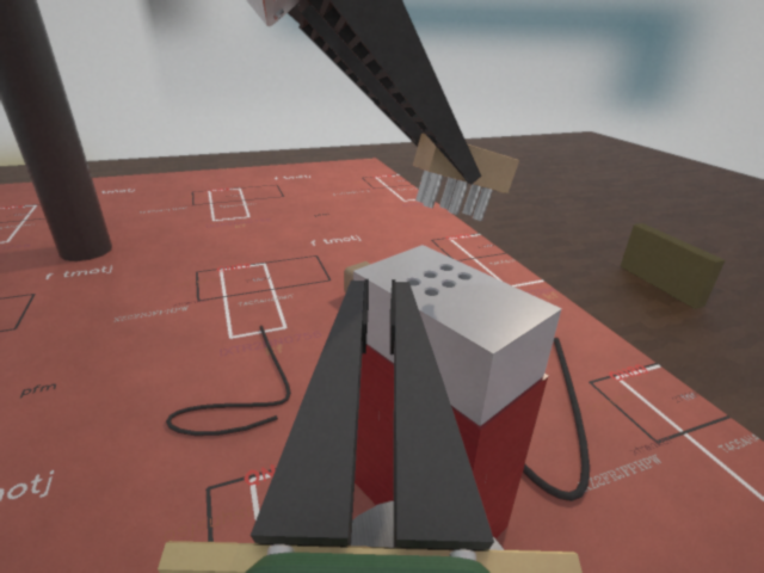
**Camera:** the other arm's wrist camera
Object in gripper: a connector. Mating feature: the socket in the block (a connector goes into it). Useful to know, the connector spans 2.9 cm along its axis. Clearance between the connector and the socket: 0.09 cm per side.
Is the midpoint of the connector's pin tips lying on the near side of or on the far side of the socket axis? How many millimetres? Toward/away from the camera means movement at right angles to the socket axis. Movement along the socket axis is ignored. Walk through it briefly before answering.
Bottom at [448, 210], socket at [439, 278]
Gap along the axis ≈ 35.5 mm
Pushed straight in, it lands at [441, 279]
Its miss has a component of 0.2 px to the near side
Scale that way ≈ 0.97 px/mm
Offset = 0.2 / 0.97 = 0.2 mm
Answer: near side, 0.2 mm

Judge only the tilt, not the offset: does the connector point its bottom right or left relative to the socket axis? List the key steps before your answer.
Bottom at [448, 210]
20 mm back along its center line: [462, 166]
If it were straight, that would be at [453, 166]
The difference has a component of 9.7 px right
At about 2.33 px/mm, that's 9.7 / 2.33 = 4.2 mm
Its top leans asin(4.2 / 20) = 12° that way, so its bottom points left
Answer: left

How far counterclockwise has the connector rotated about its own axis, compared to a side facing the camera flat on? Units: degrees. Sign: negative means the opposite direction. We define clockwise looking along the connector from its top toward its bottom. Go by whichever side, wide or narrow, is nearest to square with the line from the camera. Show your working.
Across its bottom, its midline runs from [420, 203] to [475, 217]
Square to the camera, that would run from [419, 201] to [477, 219]
So it's rolled about 22° counterclockwise
Answer: +22

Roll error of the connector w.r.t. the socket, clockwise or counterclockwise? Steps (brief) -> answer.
Across its bottom, its midline runs from [420, 203] to [475, 217]
Matched to the socket, that would run from [429, 207] to [465, 213]
So it's rolled about 31° clockwise
Answer: clockwise

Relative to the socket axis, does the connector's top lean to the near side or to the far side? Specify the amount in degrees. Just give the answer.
far side, 15°

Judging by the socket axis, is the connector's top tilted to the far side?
yes

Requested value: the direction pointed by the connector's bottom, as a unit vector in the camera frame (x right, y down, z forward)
[-0.27, 0.92, 0.29]

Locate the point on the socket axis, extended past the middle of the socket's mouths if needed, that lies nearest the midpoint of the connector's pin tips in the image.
[446, 210]
